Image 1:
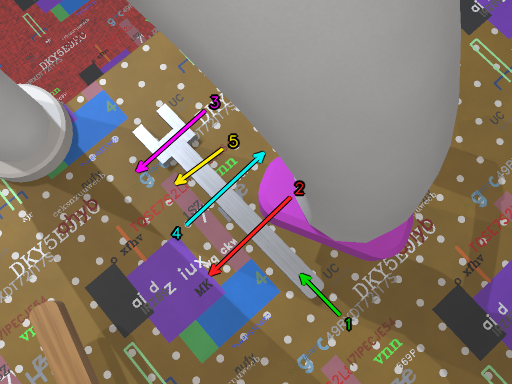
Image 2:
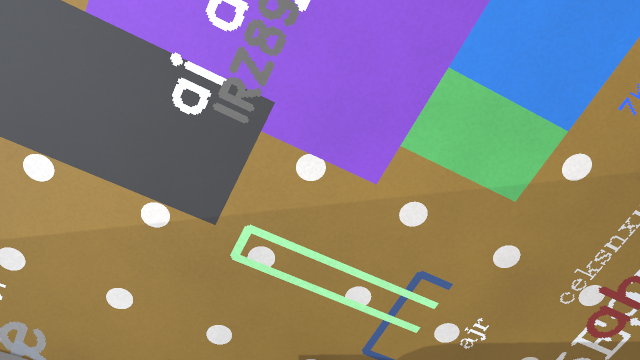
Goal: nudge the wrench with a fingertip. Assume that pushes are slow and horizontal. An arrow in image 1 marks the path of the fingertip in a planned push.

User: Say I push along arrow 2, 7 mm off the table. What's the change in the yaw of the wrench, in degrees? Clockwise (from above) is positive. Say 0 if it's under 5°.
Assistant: 35
